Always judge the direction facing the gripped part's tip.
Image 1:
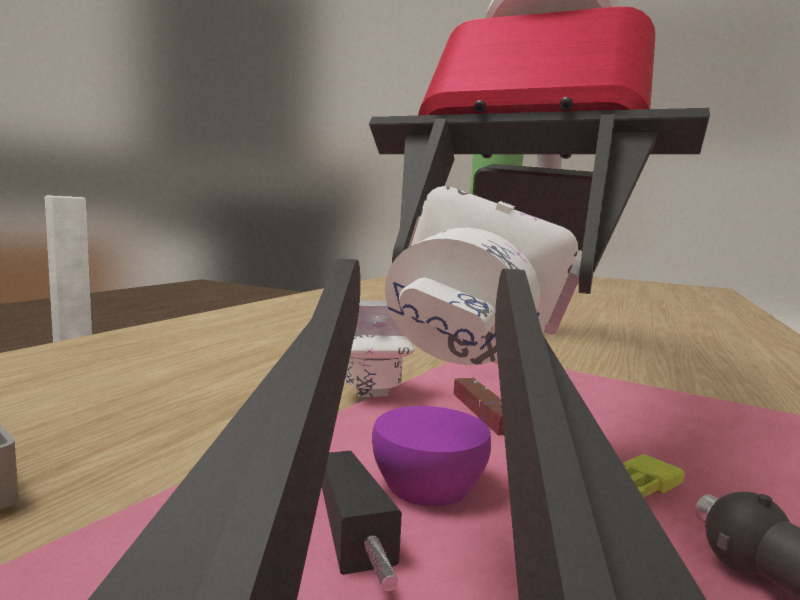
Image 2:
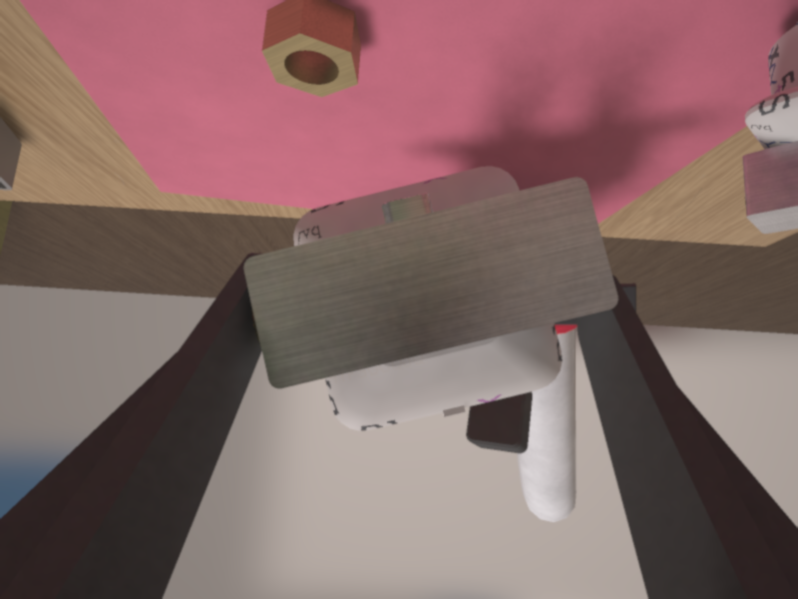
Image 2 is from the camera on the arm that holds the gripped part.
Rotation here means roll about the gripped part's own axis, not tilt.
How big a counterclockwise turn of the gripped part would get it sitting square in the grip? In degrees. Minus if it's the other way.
17
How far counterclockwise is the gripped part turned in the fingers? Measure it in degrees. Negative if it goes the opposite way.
-17
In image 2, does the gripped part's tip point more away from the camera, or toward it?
Away
